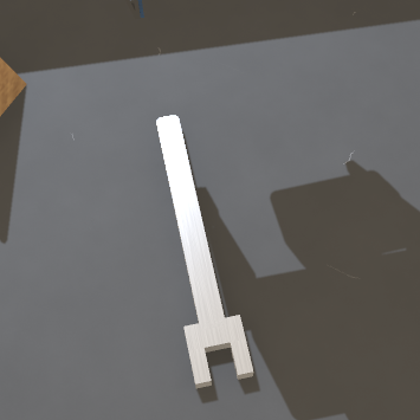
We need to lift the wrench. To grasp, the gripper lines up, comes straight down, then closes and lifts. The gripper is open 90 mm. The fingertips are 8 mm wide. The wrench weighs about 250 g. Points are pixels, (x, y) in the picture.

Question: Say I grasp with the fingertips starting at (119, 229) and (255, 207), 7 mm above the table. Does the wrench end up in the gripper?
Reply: Yes
